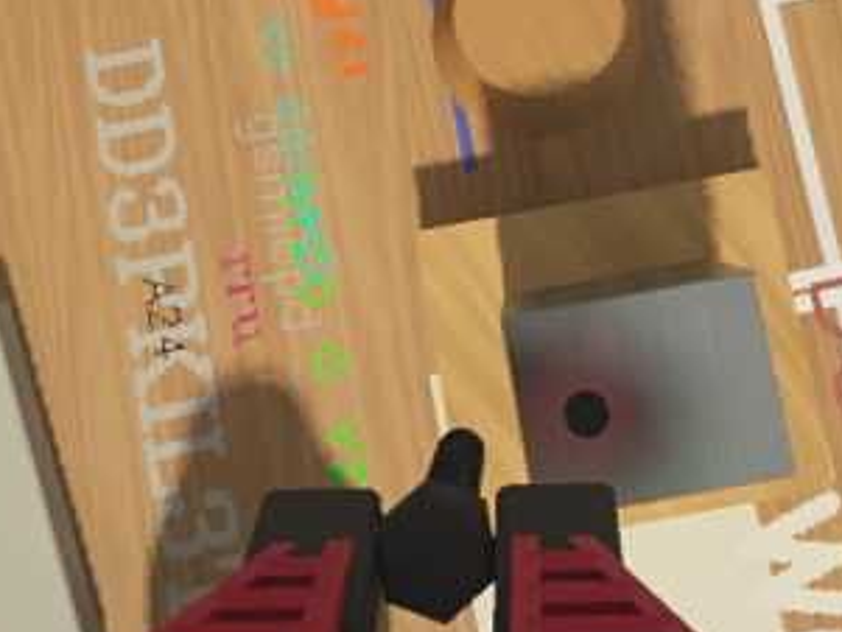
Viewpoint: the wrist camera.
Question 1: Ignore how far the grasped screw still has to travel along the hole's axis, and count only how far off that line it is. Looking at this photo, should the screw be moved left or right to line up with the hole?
It should be moved right.

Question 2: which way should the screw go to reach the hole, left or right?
right

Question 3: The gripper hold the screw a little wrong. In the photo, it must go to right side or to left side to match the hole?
Right side
